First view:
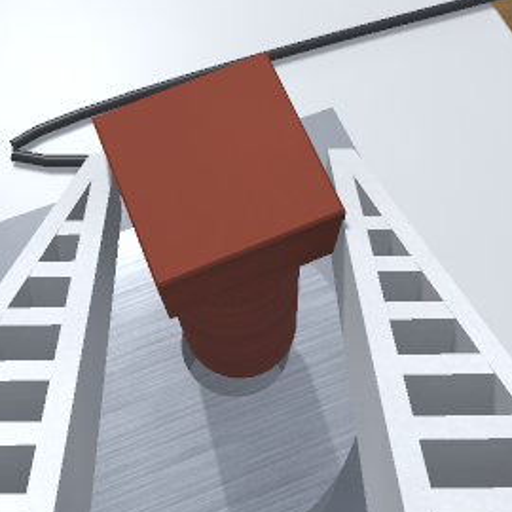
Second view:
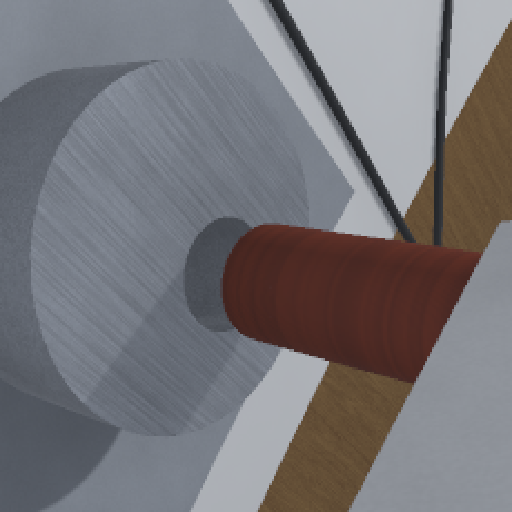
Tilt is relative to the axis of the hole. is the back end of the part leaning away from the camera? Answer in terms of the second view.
no
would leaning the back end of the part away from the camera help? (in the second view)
yes
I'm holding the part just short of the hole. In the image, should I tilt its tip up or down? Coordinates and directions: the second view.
Down
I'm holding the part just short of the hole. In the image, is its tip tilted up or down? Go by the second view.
Up
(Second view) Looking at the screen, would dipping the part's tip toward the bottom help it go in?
Yes
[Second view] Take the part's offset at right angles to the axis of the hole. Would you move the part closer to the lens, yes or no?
Yes
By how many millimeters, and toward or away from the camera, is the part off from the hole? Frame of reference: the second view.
1.4 mm away from the camera.
